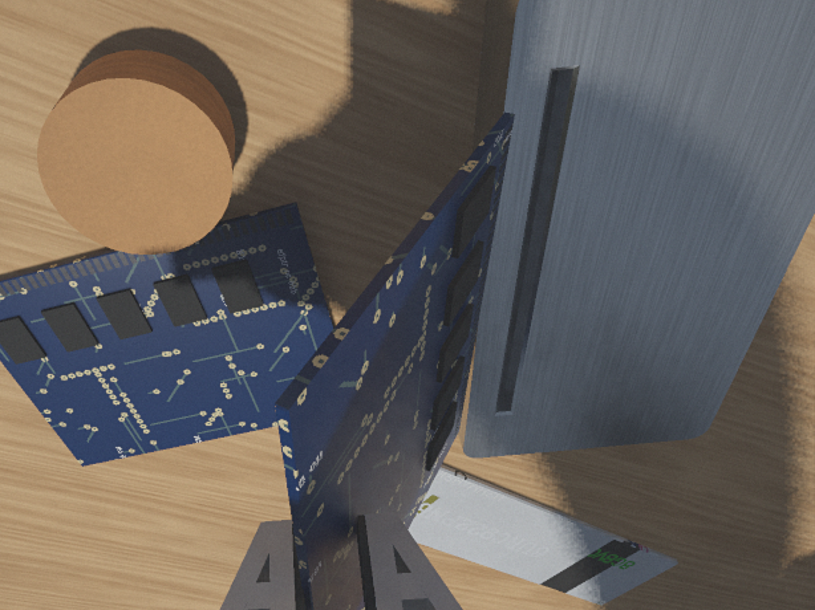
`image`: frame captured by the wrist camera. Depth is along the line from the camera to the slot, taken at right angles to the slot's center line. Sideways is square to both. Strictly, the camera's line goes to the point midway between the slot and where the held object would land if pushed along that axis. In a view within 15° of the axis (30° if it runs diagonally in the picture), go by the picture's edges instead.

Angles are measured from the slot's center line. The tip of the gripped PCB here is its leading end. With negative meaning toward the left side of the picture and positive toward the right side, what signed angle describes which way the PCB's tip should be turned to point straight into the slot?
-32°

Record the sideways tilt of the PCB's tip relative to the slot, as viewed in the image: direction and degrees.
Right, 32°

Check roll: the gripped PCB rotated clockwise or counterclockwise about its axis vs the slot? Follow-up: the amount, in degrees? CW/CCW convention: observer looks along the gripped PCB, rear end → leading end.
Clockwise, 2 degrees

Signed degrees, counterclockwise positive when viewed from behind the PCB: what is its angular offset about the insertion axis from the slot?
-2

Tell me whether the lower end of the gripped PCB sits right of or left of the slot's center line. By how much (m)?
Left, 0.0113 m

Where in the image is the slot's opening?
x=528, y=277

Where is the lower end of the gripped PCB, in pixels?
x=477, y=305

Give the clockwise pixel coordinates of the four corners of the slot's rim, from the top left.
x=553, y=73, x=574, y=71, x=511, y=412, x=497, y=413

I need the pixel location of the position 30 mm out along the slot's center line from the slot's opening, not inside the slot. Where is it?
x=588, y=381

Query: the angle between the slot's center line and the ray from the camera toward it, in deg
42 degrees

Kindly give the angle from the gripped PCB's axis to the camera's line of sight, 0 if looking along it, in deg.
44 degrees

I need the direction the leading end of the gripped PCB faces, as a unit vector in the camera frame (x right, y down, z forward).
[0.54, -0.60, 0.59]

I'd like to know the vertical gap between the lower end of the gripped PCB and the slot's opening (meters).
0.0058 m

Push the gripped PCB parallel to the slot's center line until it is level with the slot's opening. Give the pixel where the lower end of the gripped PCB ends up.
x=469, y=288
